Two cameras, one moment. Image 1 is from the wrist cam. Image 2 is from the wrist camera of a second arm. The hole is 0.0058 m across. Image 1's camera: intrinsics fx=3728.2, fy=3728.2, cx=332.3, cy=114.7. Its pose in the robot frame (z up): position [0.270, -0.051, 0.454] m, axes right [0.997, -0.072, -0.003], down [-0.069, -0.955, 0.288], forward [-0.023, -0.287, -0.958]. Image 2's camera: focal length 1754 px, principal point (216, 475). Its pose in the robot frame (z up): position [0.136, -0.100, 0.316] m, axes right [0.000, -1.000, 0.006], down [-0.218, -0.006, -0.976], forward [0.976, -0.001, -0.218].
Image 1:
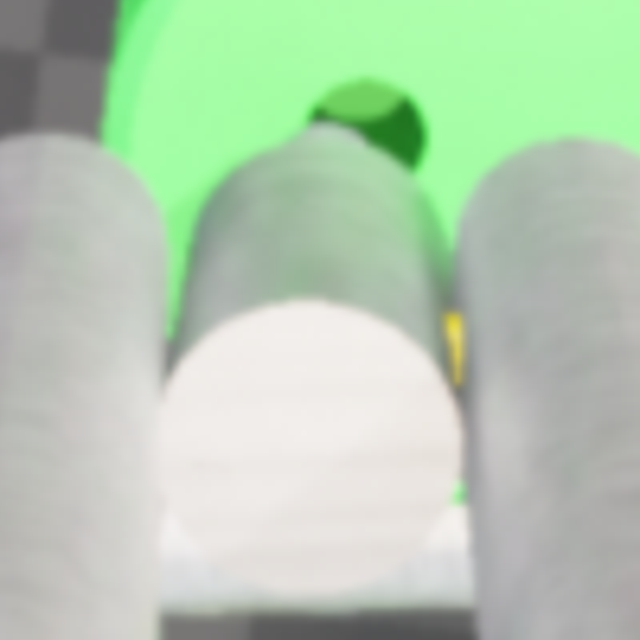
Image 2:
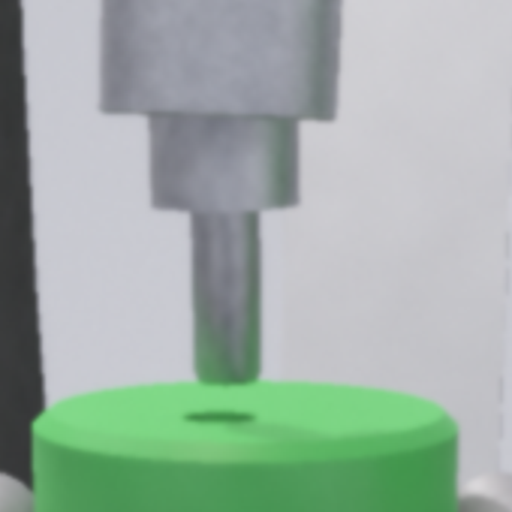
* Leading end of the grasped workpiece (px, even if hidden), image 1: (323, 175)
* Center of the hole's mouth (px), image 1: (365, 139)
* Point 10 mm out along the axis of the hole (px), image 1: (371, 205)
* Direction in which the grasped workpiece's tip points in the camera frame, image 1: [0.01, -0.27, 0.96]
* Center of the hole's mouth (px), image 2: (219, 417)
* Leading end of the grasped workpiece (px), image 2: (228, 380)
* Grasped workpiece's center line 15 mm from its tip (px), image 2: (224, 178)
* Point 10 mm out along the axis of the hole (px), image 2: (219, 286)
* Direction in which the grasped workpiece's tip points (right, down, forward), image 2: [0.02, 0.97, 0.23]
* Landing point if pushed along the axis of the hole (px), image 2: (228, 421)
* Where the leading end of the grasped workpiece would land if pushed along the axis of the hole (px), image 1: (321, 155)
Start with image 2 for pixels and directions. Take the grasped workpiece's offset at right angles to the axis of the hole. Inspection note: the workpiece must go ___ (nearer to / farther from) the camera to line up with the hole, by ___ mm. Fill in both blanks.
Farther from, 2 mm
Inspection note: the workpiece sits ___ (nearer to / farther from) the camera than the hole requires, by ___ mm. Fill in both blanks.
Nearer to, 2 mm
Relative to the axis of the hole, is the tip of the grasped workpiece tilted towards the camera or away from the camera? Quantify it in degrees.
Away, 2 degrees
